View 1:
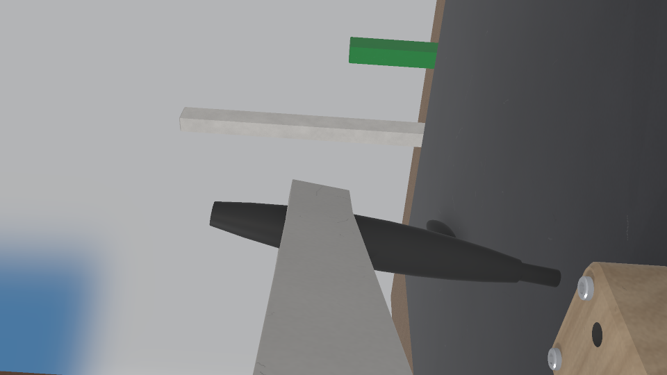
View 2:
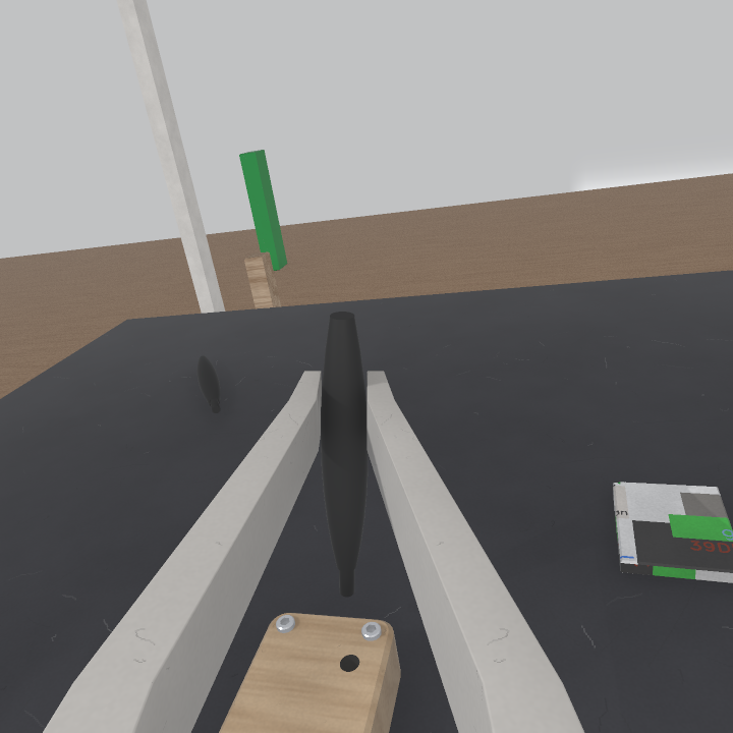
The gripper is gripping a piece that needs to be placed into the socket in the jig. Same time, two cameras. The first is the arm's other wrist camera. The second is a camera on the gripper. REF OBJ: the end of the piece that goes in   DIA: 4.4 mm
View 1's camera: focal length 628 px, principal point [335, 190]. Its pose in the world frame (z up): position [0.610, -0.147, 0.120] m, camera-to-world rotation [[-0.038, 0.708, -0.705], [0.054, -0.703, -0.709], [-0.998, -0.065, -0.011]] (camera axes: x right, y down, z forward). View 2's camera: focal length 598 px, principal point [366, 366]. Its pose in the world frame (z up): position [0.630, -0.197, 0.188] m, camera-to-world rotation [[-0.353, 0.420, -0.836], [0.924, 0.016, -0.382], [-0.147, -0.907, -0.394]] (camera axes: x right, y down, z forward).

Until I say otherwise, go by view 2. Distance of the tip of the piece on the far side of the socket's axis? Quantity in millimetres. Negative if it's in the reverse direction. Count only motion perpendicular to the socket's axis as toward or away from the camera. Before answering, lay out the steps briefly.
View 2: tip at [347, 591], socket at [349, 663]
View 1: tip at [556, 278], socket at [597, 334]
Let g be the gap along the axis, d the offset away from view 2's camera, and s the offset to the right in view 2
s ≈ 3.3 mm
In view 2 it looks 17.8 mm out along the axis: 0.66 g + 0.75 d - 0.01 s = 17.8
In view 1 it looks 8.6 mm out along the axis: 0.92 g + 0.36 d - 0.17 s = 8.6
Solving: g = 1.0 mm, d = 22.9 mm
Answer: 22.9
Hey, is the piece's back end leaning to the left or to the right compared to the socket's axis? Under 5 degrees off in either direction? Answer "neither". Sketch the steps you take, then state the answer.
Tip at [347, 591]
50 mm back along its center line: [344, 438]
If it were straight, that would be at [315, 439]
The difference has a component of 28.5 px to the right
At about 4.04 px/mm, that's 28.5 / 4.04 = 7.1 mm
Its back end leans asin(7.1 / 50) = 8° that way, so its tip points to the left
Answer: right
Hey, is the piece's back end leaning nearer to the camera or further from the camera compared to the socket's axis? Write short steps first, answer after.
If it were straight, the piece would be seen about 47° from end-on
It's seen about 45° from end-on
Its back end leans 47 - 45 = 2° nearer to the camera, so its tip points further from the camera
Answer: nearer
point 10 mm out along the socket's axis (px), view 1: [548, 331]
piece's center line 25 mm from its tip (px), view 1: [455, 259]
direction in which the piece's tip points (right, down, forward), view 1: [0.98, 0.19, 0.09]
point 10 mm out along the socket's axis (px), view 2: [343, 633]
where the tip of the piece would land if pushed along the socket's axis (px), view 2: [347, 594]
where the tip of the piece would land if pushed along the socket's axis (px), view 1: [560, 278]
